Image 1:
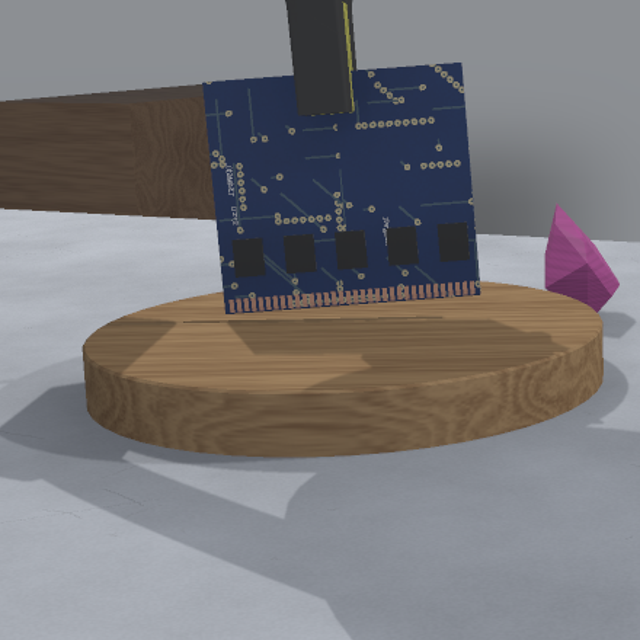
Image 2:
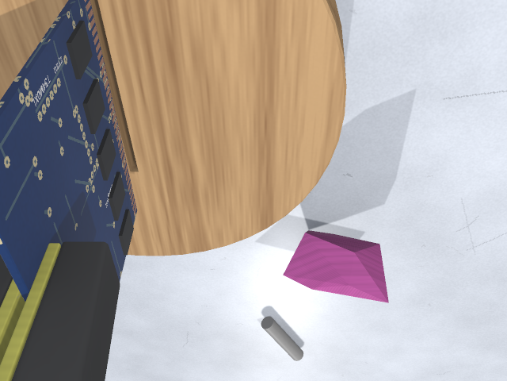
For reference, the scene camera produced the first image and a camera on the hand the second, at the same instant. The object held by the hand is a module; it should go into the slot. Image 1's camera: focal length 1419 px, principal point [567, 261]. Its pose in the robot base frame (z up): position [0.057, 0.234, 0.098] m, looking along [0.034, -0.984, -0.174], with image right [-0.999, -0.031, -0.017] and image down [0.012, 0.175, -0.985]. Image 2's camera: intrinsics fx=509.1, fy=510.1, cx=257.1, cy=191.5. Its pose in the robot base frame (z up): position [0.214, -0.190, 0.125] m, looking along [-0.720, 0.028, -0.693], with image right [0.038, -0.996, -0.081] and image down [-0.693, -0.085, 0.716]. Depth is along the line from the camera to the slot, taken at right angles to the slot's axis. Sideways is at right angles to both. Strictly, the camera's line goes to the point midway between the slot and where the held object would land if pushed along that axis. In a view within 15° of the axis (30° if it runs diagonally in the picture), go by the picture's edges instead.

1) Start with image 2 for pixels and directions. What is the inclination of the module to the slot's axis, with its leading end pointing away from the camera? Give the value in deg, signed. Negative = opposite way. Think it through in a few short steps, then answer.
If it were straight, the module would be seen about 42° from end-on
It's seen about 37° from end-on
Its tail end leans 42 - 37 = 5° nearer to the camera, so its leading end points further from the camera
Answer: 5

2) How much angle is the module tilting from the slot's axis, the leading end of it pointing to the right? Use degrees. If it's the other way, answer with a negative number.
-2

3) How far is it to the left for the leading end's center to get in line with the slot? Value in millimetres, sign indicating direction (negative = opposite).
5.6

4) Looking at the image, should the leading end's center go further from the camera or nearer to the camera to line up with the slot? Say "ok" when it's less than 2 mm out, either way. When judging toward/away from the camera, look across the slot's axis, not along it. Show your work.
Image 2: leading end at [113, 116], slot at [109, 71]
Image 1: leading end at [353, 304], slot at [313, 319]
Let g be the gap along the axis, d the offset away from image 2's camera, and s the offset to the right in image 2
s ≈ 5.6 mm
In image 2 it looks 10.1 mm out along the axis: 0.62 g + 0.79 d - 0.03 s = 10.1
In image 1 it looks 3.6 mm out along the axis: 0.98 g - 0.14 d + 0.16 s = 3.6
Solving: g = 4.2 mm, d = 9.7 mm
Answer: Nearer
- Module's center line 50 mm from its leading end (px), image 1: [336, 121]
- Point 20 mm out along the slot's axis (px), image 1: [309, 248]
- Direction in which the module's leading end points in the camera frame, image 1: [0.08, 0.99, 0.09]
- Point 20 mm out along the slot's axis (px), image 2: [85, 119]
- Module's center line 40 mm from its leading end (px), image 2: [73, 224]
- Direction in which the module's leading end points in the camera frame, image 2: [0.00, -0.68, 0.74]
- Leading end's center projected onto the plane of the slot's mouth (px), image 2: [117, 107]
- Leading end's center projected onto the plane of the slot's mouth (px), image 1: [354, 319]

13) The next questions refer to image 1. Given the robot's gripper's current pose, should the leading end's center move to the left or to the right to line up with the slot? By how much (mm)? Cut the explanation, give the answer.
Left, 11.1 mm

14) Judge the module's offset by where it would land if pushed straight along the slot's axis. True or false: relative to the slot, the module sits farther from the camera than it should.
False

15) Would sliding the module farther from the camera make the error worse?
No

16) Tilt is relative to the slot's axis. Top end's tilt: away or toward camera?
away

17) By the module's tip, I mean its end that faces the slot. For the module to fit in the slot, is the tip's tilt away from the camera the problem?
No
